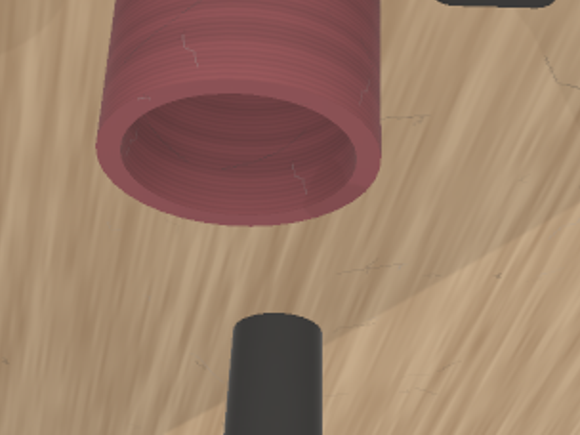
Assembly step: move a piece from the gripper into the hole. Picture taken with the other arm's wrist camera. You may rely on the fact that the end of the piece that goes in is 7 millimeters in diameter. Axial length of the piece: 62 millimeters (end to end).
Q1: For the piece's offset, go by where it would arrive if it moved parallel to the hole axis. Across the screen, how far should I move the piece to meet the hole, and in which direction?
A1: 3 mm to the left
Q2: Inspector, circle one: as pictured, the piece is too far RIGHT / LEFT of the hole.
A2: Right
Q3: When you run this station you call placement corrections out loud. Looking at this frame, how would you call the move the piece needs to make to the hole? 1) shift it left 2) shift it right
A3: 1
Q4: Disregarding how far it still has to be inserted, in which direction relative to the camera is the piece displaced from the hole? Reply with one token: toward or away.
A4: away
